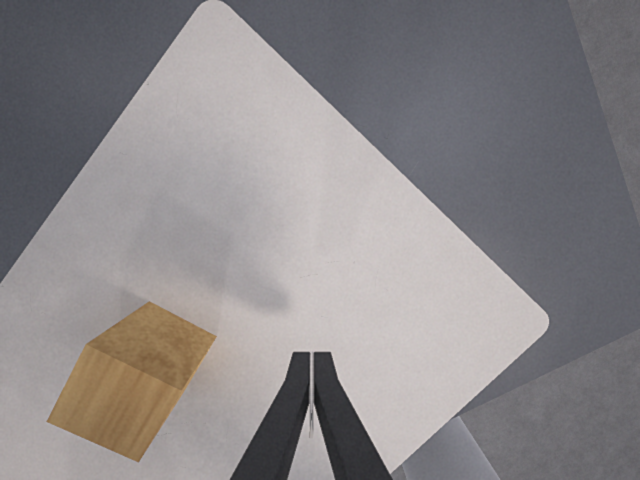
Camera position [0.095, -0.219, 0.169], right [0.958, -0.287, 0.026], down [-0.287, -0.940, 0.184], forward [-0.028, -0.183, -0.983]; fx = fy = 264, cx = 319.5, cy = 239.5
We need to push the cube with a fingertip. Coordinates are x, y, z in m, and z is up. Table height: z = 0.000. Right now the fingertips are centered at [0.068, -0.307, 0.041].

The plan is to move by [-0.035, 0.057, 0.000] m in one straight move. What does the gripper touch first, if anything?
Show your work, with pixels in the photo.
Path of the gripper's tip: [311, 363] to [212, 285]
Height above the table: 0.041 m to 0.041 m
Nothing is in the way.
Answer: Nothing

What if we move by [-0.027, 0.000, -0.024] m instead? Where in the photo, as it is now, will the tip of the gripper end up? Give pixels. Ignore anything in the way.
[270, 350]

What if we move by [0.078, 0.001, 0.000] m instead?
[451, 321]

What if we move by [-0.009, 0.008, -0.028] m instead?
[295, 328]

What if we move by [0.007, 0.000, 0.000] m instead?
[324, 359]

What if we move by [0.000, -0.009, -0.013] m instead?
[316, 361]

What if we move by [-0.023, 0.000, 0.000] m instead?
[271, 374]
